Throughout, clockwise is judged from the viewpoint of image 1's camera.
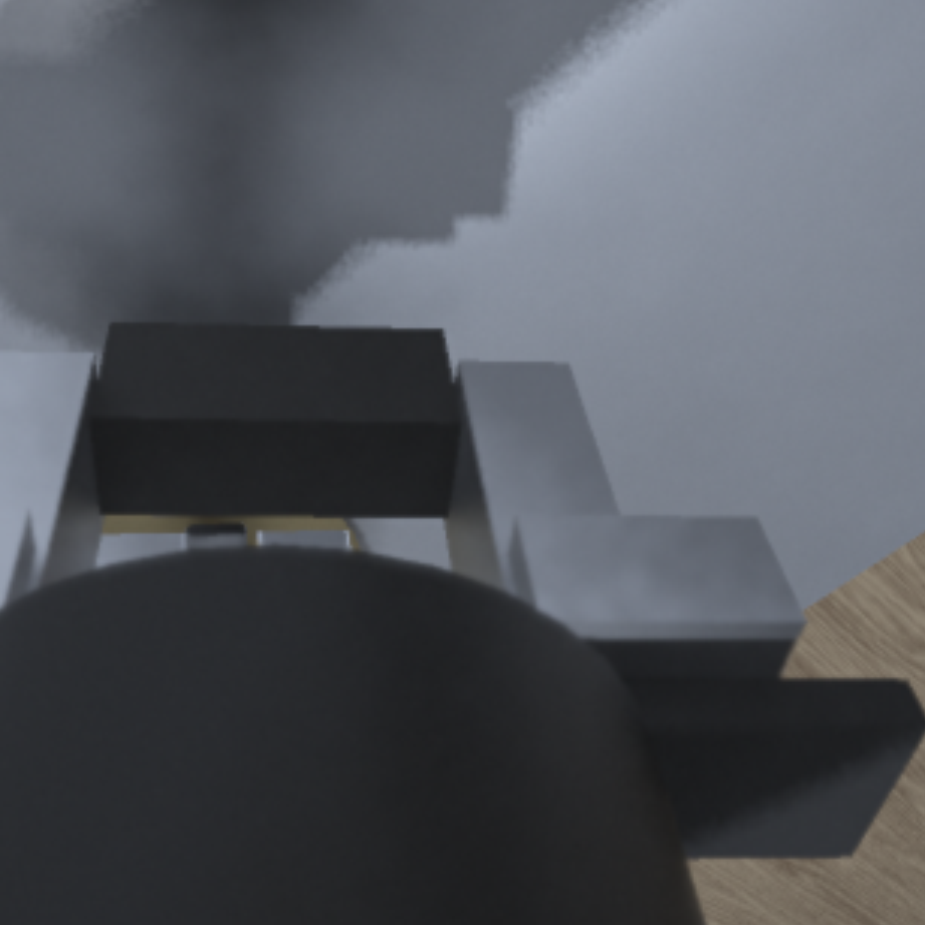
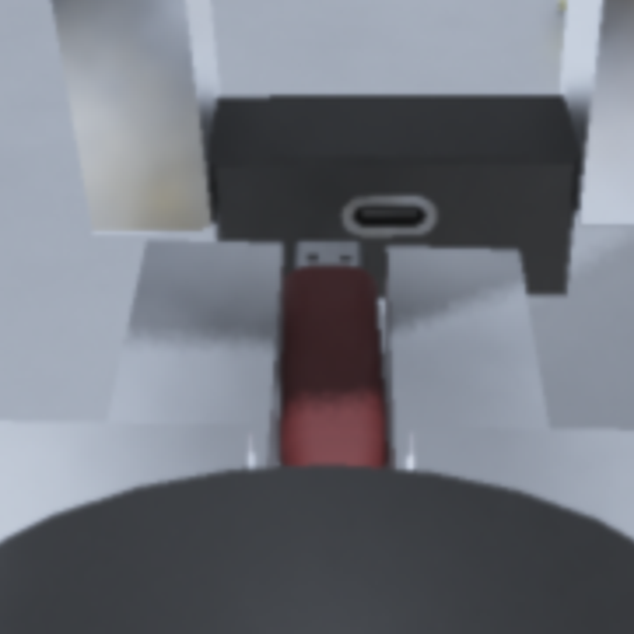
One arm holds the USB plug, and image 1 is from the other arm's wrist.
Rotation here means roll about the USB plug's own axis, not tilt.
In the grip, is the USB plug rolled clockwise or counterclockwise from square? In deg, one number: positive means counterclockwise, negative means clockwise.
0
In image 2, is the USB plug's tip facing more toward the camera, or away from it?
Away
